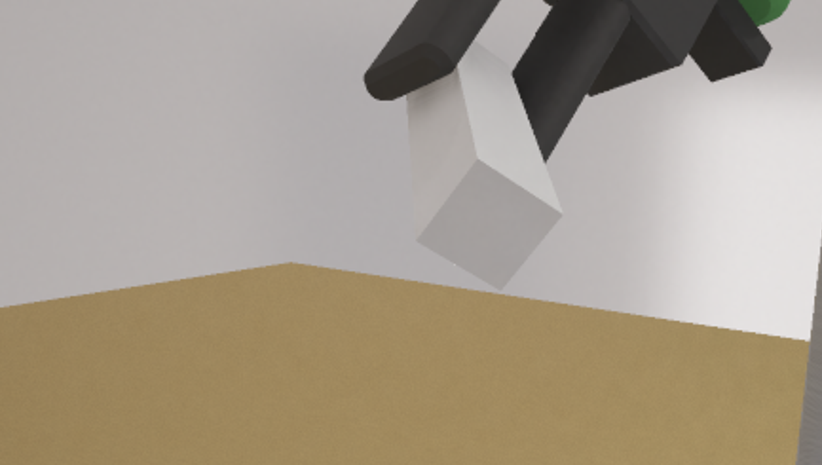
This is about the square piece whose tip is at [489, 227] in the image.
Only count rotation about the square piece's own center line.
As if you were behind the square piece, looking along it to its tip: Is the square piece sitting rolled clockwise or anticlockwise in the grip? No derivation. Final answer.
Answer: clockwise

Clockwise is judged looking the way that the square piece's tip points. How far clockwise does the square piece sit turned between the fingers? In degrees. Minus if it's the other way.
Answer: 12

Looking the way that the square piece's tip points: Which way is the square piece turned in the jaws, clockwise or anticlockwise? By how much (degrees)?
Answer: 12° clockwise
